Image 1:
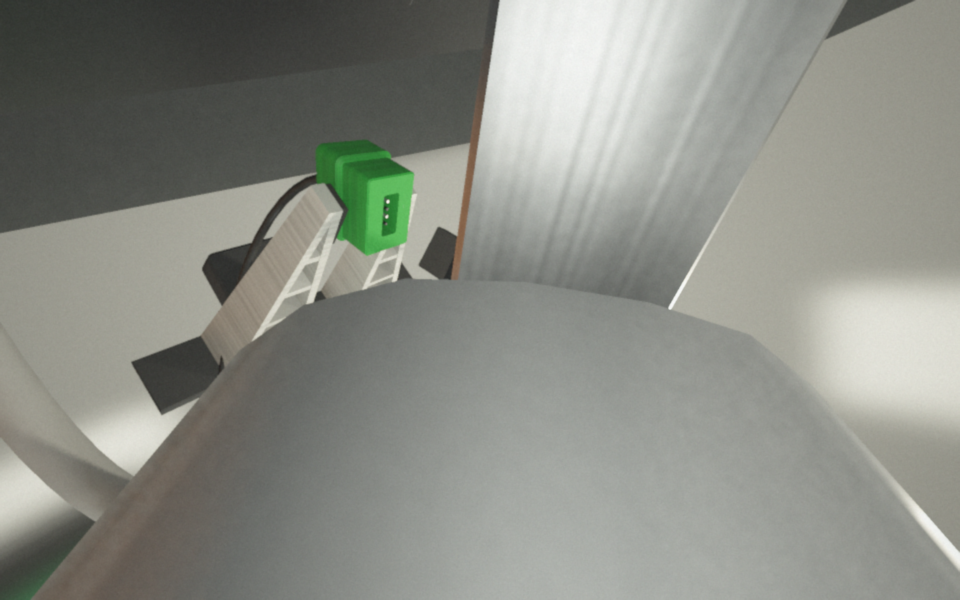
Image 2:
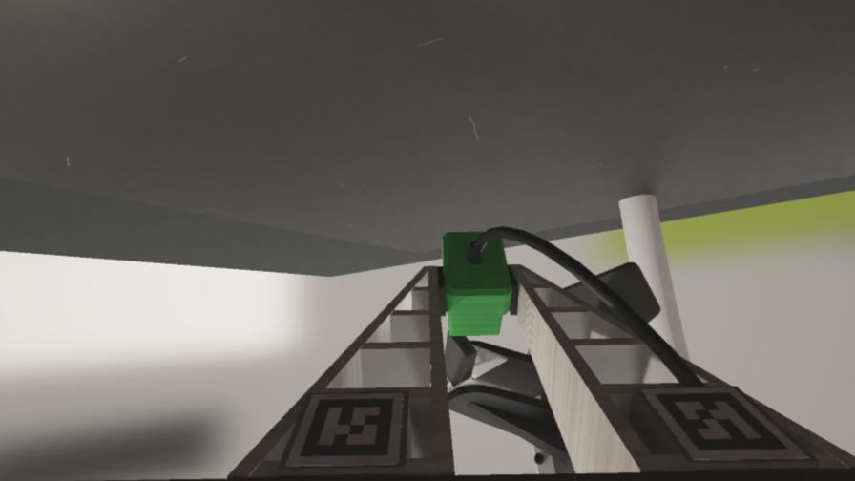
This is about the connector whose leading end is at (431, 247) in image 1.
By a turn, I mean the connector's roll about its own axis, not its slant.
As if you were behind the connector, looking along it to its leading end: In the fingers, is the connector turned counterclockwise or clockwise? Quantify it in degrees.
clockwise, 30°

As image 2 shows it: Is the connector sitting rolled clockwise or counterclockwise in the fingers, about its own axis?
counterclockwise

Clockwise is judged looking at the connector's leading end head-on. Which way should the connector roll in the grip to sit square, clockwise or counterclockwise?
clockwise
